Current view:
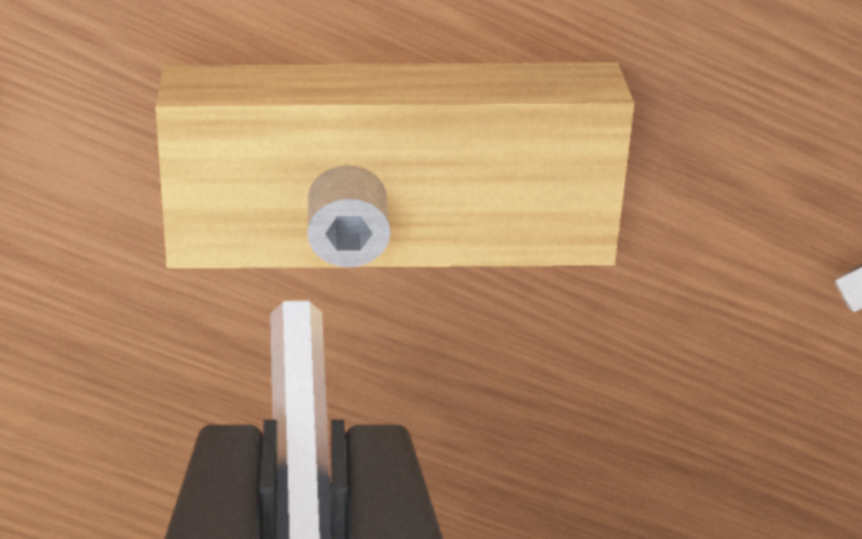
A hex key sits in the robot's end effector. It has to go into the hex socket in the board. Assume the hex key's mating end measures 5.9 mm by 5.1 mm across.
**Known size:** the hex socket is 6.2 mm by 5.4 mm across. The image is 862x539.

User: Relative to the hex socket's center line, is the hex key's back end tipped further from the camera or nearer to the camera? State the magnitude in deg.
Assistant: 24° further
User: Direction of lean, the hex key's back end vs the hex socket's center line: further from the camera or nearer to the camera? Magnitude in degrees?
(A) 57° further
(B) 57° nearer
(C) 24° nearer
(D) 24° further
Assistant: D
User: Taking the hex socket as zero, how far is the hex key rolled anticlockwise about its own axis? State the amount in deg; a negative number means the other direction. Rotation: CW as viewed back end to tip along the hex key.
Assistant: 0
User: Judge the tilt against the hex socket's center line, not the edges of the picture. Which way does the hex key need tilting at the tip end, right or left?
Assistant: Right
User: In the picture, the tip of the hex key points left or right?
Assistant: left
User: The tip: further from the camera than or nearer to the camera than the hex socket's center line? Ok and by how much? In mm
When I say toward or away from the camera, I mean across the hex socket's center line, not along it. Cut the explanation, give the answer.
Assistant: 3.1 mm nearer
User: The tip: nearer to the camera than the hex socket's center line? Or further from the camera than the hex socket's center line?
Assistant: nearer
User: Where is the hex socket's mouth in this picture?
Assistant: [348, 233]
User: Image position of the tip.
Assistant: [296, 310]
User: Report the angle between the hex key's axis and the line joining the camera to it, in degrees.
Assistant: 61
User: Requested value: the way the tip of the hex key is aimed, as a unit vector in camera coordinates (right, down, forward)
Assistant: [-0.04, -0.80, 0.60]
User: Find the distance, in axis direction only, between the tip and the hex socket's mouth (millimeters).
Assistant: 19.6
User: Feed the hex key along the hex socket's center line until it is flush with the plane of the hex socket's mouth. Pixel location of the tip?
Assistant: [296, 214]
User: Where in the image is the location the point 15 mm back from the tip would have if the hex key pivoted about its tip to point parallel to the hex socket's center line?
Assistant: [295, 397]
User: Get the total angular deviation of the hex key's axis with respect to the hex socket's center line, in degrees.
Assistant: 24
